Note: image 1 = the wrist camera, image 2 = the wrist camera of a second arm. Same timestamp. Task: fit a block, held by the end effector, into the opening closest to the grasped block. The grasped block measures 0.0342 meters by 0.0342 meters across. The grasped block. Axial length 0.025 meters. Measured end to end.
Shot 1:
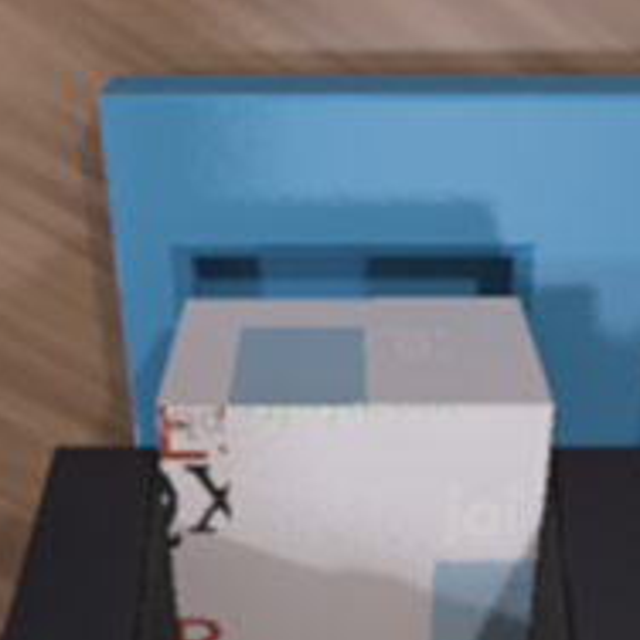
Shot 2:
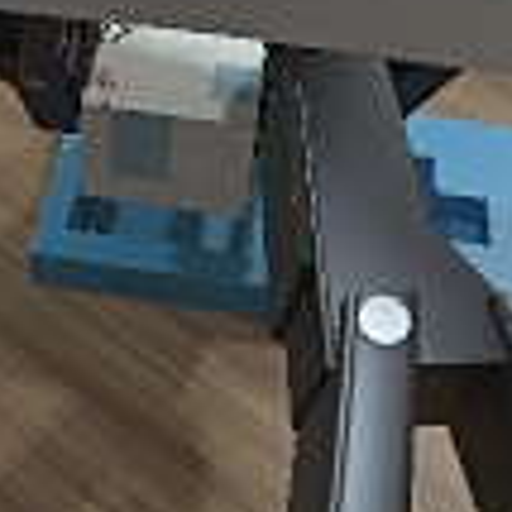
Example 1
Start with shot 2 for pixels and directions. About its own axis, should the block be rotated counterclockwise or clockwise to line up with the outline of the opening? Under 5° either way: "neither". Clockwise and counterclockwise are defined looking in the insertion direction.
neither

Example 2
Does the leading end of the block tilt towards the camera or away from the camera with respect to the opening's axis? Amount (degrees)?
1° away
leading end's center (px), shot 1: (352, 443)
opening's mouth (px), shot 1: (352, 409)
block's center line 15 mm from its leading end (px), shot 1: (353, 514)
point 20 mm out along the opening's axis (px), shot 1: (353, 495)
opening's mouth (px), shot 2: (170, 178)
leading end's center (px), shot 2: (172, 151)
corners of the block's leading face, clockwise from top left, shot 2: (108, 91), (256, 111), (243, 218), (79, 195)
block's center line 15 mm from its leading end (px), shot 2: (176, 98)
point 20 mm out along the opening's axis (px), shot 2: (175, 109)
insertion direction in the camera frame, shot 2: [-0.02, 0.74, 0.68]
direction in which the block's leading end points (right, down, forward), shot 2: [-0.02, 0.73, 0.68]
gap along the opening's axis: 8.3 mm
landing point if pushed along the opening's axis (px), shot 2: (169, 179)
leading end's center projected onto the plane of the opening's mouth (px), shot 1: (352, 410)
